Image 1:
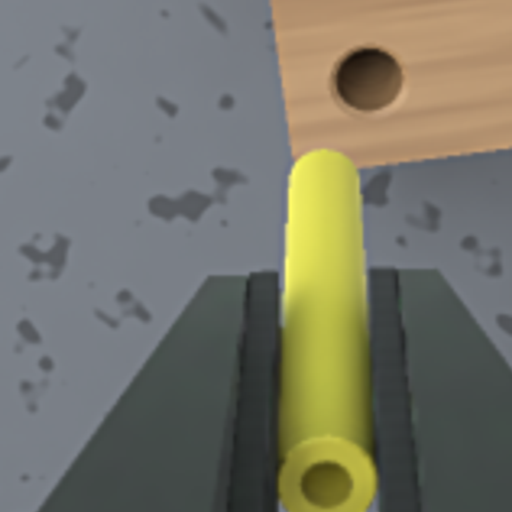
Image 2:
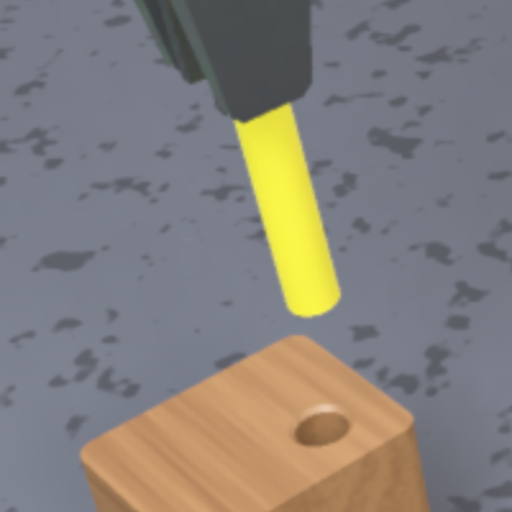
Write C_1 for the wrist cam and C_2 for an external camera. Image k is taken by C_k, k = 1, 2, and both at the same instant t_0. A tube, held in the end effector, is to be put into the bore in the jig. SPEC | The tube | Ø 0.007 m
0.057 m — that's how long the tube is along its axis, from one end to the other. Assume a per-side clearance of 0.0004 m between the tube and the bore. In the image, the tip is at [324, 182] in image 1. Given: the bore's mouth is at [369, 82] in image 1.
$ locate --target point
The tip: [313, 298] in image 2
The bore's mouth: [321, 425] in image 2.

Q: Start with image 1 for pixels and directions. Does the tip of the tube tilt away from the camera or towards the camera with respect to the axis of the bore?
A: Away
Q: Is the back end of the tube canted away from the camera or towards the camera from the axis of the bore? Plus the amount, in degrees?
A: 3.9° towards
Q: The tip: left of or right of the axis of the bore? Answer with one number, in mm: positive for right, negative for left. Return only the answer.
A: -6.2
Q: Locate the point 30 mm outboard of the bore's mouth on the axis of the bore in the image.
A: [389, 194]
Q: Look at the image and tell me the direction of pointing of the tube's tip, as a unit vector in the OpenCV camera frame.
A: [0.00, -0.21, 0.98]
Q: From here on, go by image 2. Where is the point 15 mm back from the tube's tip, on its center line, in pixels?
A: [289, 210]
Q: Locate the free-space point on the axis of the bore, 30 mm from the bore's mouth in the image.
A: [284, 254]
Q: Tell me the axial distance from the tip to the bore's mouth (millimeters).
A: 25.9
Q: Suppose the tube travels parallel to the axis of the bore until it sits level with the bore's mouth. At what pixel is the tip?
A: [344, 445]
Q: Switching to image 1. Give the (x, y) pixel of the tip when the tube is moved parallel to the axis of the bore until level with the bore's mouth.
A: [315, 87]
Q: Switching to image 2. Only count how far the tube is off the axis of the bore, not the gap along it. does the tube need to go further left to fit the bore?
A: yes
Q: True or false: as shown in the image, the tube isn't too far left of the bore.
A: True
